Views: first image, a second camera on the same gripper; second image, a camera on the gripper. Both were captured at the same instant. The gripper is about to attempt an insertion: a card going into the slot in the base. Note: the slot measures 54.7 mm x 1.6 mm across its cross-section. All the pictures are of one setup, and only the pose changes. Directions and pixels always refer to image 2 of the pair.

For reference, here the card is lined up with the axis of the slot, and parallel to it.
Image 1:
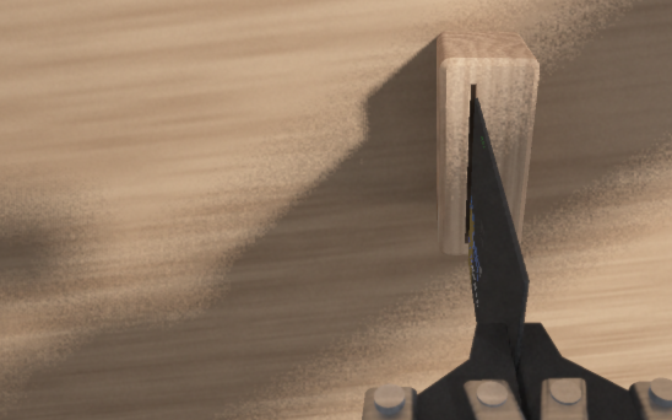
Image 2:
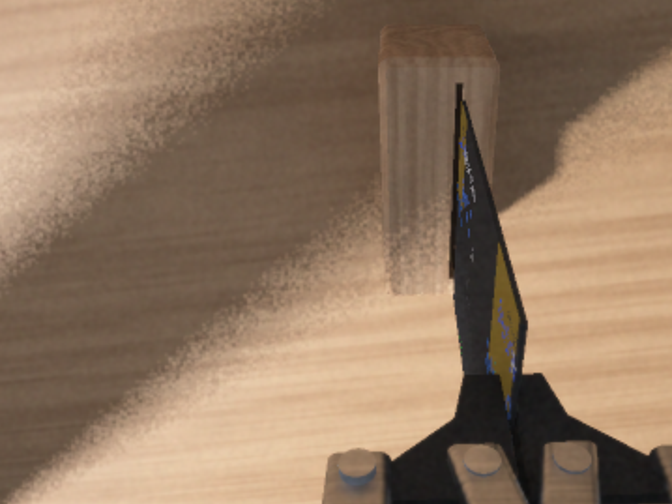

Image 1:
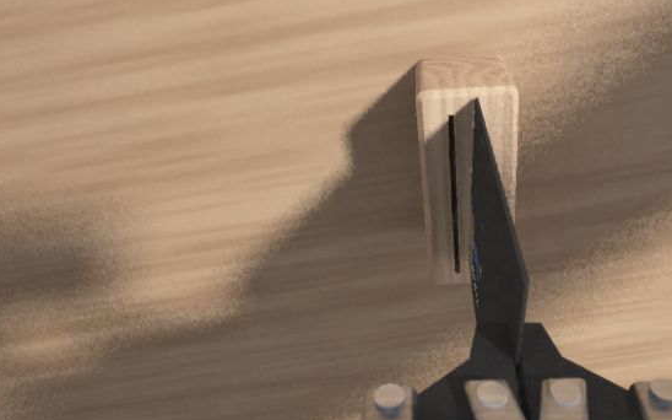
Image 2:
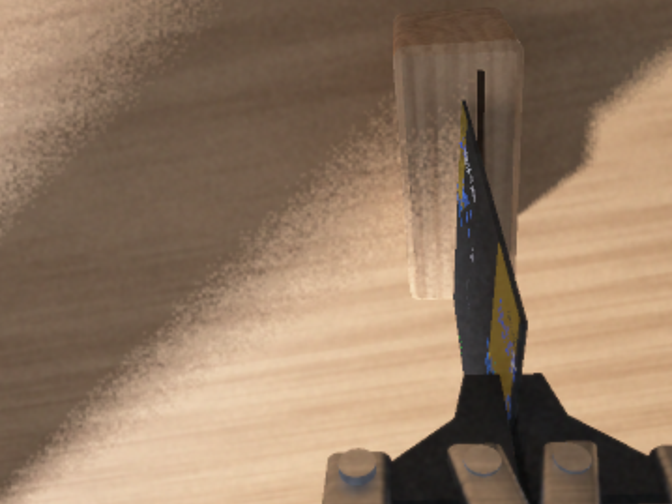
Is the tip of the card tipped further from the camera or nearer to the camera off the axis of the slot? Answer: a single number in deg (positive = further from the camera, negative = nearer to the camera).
0

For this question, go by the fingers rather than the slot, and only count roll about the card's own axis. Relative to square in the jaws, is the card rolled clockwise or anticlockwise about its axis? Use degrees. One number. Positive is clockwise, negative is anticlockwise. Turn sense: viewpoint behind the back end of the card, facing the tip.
0

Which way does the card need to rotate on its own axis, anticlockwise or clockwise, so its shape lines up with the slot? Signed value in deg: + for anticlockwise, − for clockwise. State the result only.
3

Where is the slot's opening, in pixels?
(480, 185)

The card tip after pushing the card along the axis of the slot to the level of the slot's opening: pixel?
(458, 206)

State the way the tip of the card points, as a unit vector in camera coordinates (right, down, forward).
[-0.04, -0.59, 0.80]

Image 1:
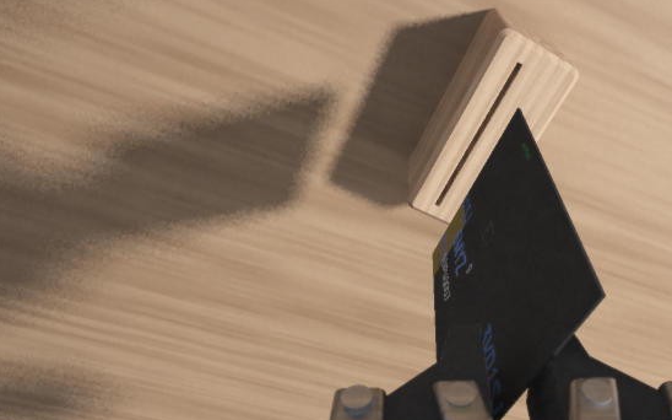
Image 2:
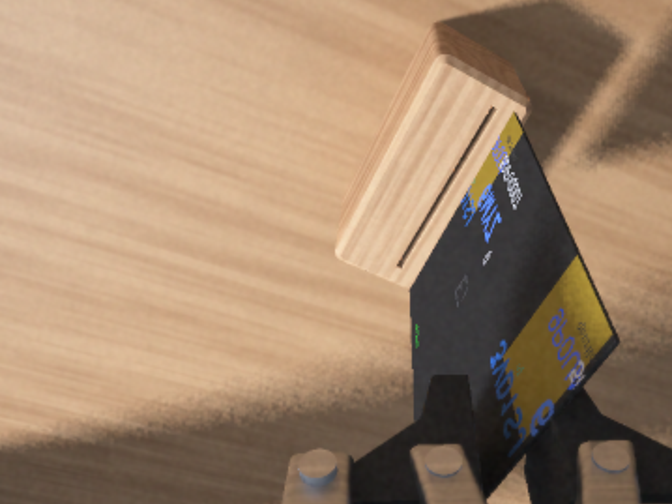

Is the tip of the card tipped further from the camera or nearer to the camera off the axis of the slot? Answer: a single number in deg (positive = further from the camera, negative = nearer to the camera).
1

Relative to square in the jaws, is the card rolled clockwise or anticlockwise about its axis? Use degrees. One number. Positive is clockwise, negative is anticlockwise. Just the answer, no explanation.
27

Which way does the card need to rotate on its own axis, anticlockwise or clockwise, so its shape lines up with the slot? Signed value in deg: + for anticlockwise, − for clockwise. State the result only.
-1

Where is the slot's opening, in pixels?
(443, 193)

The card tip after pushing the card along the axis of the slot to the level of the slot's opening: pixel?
(452, 172)

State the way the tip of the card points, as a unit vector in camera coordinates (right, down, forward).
[-0.04, -0.59, 0.80]

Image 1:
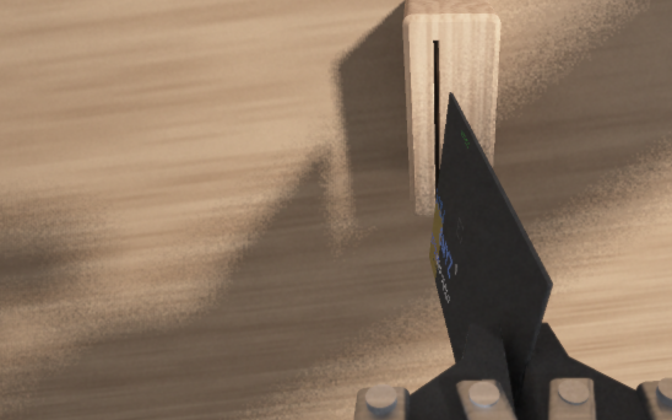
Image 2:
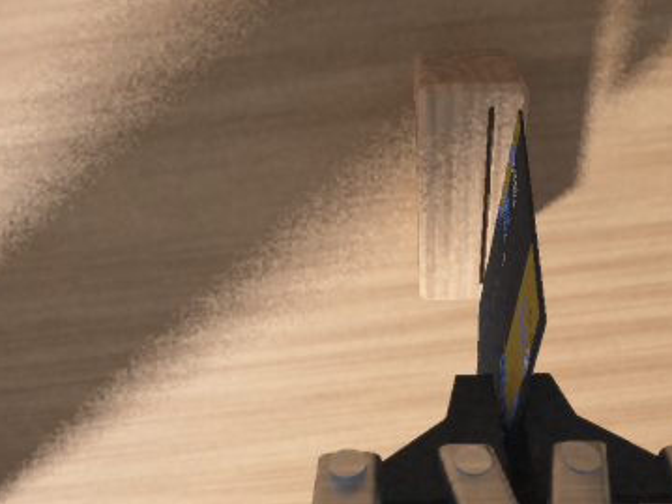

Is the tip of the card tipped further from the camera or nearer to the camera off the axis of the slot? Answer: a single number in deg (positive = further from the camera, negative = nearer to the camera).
4

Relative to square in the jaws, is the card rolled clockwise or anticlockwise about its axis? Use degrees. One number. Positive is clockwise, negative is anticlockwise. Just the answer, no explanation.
6

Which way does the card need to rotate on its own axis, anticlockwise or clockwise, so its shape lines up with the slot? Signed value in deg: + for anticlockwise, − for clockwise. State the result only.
7

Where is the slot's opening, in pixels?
(486, 203)

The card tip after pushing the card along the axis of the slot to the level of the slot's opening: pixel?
(488, 178)

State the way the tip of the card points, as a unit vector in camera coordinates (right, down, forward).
[0.08, -0.57, 0.82]

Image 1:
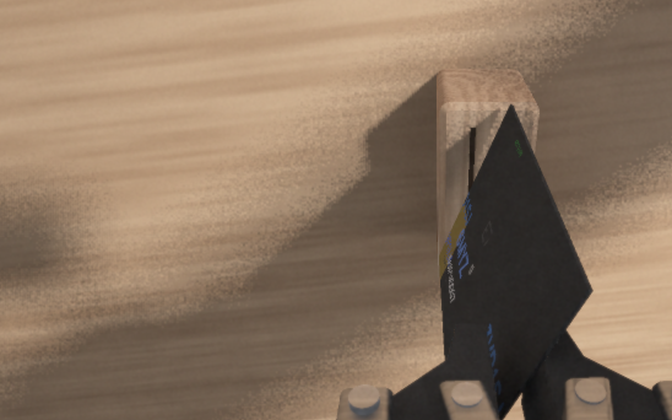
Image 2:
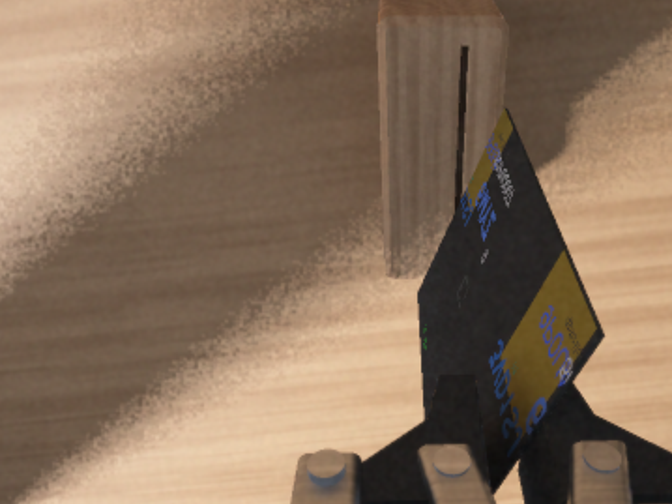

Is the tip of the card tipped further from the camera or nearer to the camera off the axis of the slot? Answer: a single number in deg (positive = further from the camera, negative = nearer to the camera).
0

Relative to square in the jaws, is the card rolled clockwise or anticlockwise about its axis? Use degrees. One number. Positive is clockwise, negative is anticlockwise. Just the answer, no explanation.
21

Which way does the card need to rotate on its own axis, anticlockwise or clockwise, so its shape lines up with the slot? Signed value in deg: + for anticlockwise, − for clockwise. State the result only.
21

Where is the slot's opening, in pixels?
(460, 163)

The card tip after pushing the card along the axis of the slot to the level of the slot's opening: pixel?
(457, 202)

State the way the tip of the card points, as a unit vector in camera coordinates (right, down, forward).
[-0.04, -0.59, 0.80]
